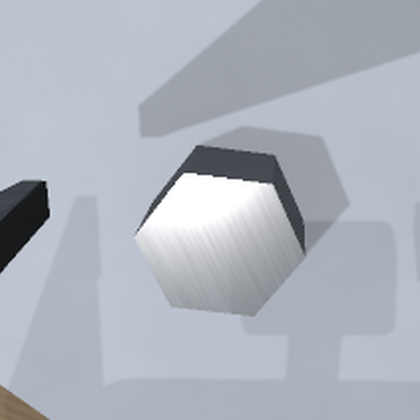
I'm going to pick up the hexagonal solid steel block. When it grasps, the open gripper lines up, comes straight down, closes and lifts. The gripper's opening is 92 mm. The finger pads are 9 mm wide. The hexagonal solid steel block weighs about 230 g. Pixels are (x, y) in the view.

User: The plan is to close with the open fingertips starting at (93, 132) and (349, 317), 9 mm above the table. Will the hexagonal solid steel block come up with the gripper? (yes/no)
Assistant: yes
